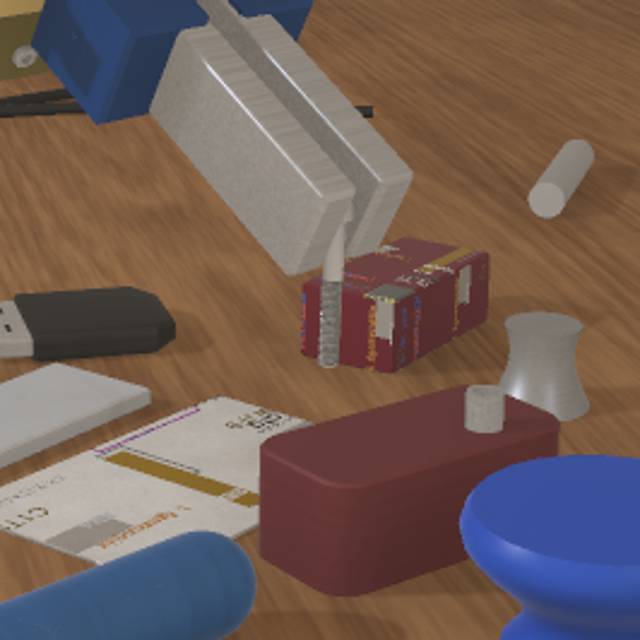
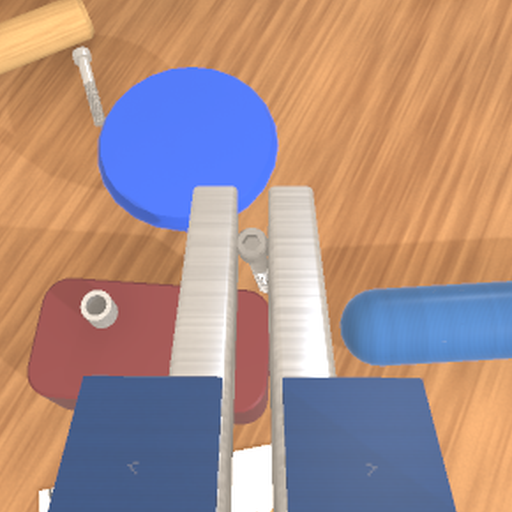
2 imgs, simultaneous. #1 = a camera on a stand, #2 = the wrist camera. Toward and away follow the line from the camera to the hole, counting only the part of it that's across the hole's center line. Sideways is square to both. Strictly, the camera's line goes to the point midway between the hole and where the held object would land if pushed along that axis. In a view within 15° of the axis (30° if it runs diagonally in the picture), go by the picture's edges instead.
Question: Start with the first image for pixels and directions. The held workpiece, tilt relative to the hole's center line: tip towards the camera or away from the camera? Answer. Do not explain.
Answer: towards
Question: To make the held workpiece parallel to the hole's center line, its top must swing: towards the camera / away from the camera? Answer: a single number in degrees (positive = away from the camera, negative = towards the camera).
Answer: -5
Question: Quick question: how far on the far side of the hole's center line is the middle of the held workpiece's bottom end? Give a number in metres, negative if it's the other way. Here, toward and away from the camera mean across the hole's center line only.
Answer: -0.0308
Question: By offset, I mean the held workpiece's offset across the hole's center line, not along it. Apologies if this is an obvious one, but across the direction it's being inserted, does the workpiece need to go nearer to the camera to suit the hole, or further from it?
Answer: further
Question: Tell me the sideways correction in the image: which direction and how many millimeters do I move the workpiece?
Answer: Right, 30.8 mm
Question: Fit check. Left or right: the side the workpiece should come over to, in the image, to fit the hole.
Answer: Right
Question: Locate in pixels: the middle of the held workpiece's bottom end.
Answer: [328, 364]
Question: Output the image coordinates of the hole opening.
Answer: [485, 391]
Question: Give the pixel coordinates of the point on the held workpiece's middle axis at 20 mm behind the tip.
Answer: [333, 260]
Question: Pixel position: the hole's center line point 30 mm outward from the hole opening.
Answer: [491, 249]
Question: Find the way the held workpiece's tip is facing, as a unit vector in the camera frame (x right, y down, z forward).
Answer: [-0.06, 0.98, 0.18]
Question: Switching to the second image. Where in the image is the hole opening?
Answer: [96, 305]
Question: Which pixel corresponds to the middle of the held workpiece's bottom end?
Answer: [266, 285]
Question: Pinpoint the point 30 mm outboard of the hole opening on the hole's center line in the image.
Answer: [63, 266]
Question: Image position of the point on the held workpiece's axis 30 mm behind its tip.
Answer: [252, 244]
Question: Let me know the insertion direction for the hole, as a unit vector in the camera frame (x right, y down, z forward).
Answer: [0.04, 0.48, 0.87]
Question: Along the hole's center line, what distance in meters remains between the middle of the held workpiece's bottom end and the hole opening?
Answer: 0.0157 m
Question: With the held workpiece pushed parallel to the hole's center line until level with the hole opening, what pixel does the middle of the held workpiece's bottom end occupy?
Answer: [268, 304]
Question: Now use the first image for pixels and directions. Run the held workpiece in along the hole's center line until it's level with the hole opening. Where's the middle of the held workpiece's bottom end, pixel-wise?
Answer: [326, 442]
